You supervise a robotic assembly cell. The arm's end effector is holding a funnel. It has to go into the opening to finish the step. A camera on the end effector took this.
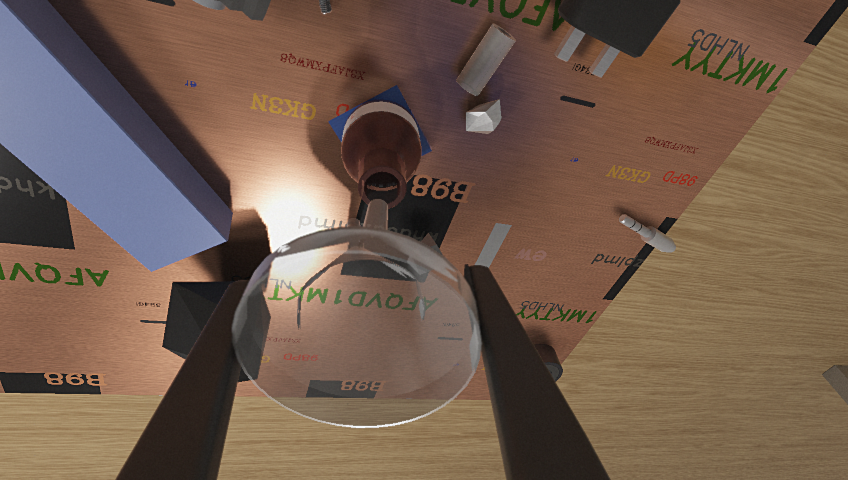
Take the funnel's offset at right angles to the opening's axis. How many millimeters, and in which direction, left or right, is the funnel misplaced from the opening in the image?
1.8 mm, left
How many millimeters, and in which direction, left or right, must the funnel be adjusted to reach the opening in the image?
1.8 mm, right
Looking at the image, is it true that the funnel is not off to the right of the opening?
Yes
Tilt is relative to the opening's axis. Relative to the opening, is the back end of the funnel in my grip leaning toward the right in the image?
No
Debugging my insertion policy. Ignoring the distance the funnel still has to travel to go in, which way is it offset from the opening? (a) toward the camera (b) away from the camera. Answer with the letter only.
a
